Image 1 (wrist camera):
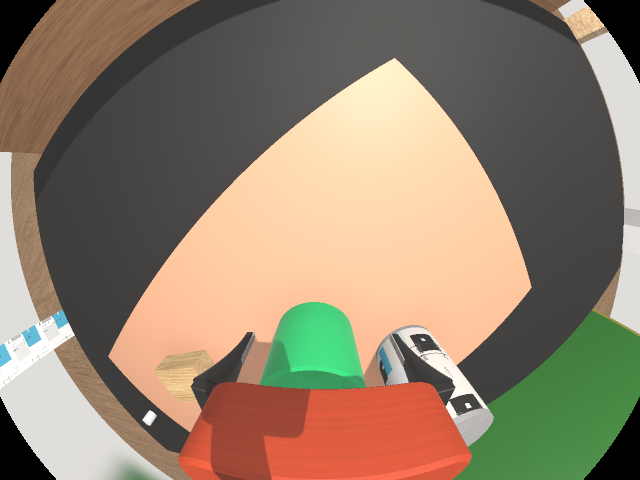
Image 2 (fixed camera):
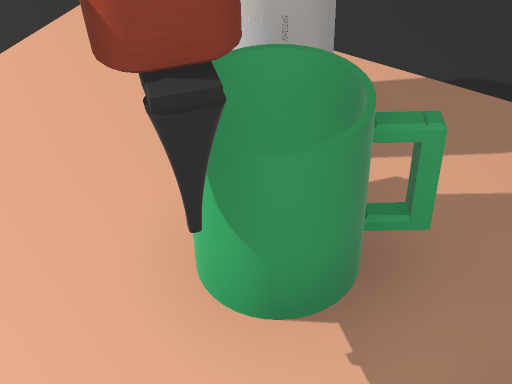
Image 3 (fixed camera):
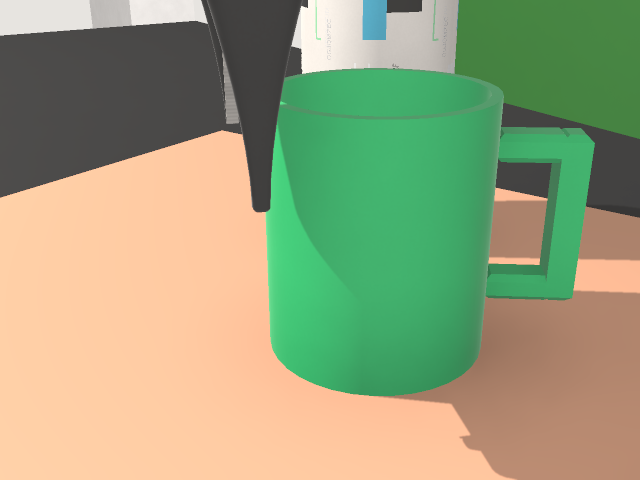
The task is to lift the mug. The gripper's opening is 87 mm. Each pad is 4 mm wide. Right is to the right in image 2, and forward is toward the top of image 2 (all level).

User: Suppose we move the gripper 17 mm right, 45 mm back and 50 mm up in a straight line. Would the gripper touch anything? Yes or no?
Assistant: No
